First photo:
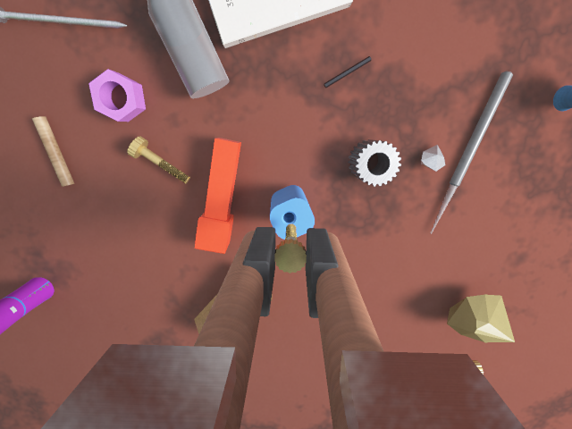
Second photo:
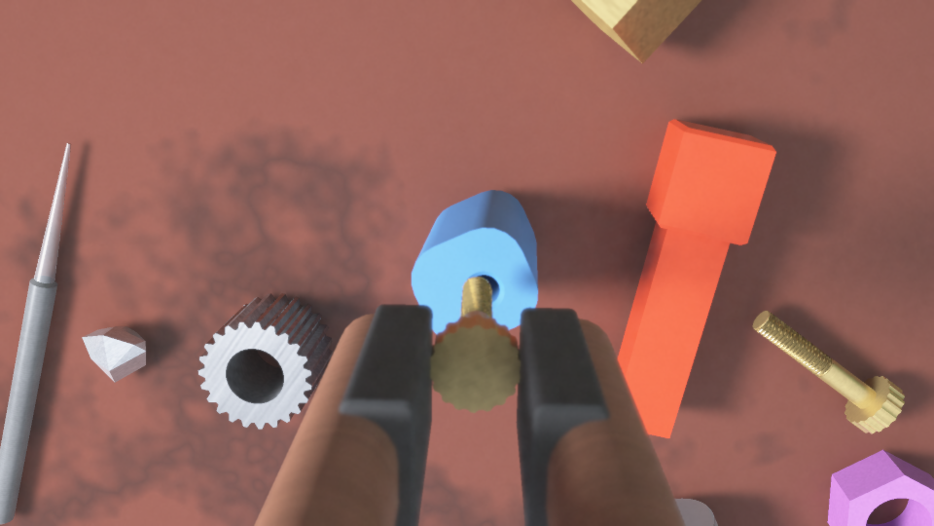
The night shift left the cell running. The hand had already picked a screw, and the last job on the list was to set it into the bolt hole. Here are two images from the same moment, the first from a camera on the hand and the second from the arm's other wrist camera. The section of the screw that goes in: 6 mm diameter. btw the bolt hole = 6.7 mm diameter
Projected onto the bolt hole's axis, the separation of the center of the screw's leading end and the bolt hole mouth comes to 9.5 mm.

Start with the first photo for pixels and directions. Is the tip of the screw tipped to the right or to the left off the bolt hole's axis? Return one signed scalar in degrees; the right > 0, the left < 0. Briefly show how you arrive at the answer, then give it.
Tip at (291, 228)
30 mm back along its center line: (290, 249)
If it were straight, that would be at (294, 249)
The difference has a component of 3.4 px to the left
At about 2.14 px/mm, that's 3.4 / 2.14 = 1.6 mm
Its back end leans asin(1.6 / 30) = 3° that way, so its tip points to the right
Answer: 3
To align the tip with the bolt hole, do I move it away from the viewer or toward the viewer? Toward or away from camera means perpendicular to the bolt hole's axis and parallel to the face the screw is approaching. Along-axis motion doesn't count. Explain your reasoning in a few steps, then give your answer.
The first photo: tip at (291, 228), bolt hole at (288, 218)
The second photo: tip at (477, 290), bolt hole at (483, 291)
Let g be the gap along the axis, d the offset away from the first photo's camera, and s the offset to the right in the first photo
s ≈ 0.5 mm
In the first photo it looks 5.9 mm out along the axis: 0.29 g + 0.96 d = 5.9
In the second photo it looks 0.0 mm out along the axis: 0.31 g - 0.91 d + 0.27 s = 0.0
Solving: g = 9.3 mm, d = 3.3 mm
Answer: Toward
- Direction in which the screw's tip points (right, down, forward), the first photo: [0.02, -0.28, 0.96]
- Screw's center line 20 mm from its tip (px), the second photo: (476, 324)
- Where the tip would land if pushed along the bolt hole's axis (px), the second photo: (479, 276)
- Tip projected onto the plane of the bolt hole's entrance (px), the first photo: (290, 223)
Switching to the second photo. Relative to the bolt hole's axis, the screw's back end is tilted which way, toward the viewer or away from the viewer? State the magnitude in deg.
Toward, 1 deg
